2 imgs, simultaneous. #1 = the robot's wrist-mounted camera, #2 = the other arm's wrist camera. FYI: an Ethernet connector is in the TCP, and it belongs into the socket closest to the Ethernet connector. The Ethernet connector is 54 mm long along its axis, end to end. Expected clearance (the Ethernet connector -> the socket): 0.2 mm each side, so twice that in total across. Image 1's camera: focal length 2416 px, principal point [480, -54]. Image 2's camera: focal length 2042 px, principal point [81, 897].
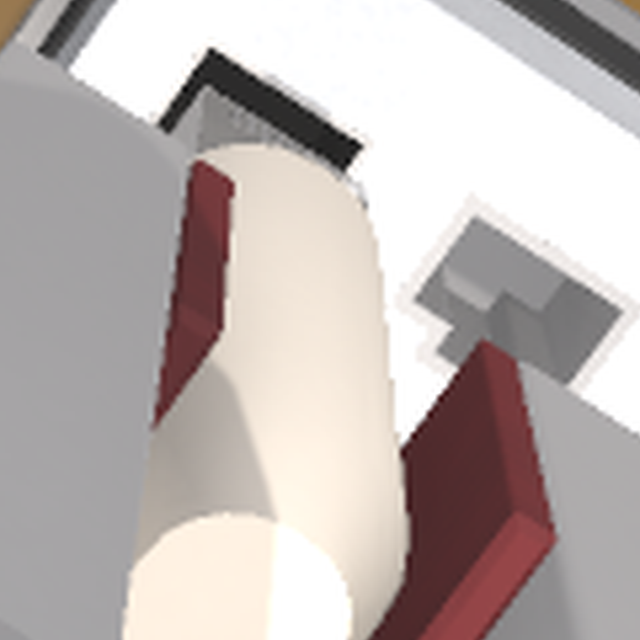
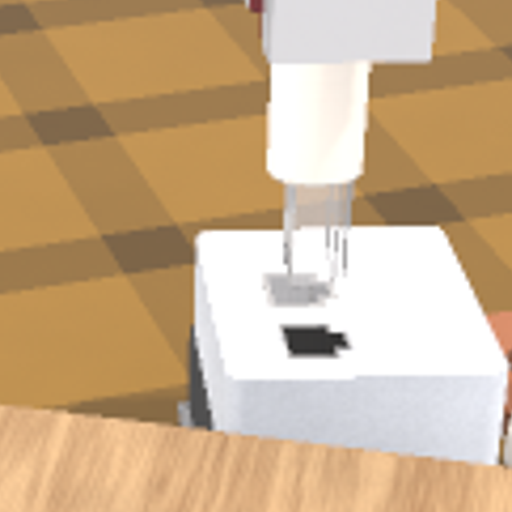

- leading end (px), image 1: [255, 177]
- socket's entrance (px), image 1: [257, 138]
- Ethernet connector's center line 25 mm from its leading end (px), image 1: [247, 334]
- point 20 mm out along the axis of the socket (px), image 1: [252, 244]
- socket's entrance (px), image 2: [309, 341]
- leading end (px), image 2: [308, 272]
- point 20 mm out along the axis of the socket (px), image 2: [316, 211]
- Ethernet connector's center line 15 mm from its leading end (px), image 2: [314, 172]
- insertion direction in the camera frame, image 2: [0.01, 0.79, 0.61]
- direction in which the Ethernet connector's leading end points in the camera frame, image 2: [0.01, 0.79, 0.61]
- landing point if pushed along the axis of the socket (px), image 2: [304, 342]
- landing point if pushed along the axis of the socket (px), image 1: [258, 124]

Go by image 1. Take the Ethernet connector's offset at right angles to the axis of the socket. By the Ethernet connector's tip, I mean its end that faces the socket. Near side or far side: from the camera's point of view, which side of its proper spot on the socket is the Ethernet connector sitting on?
Near side

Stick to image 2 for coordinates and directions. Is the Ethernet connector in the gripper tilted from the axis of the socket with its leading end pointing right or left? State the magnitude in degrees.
0°
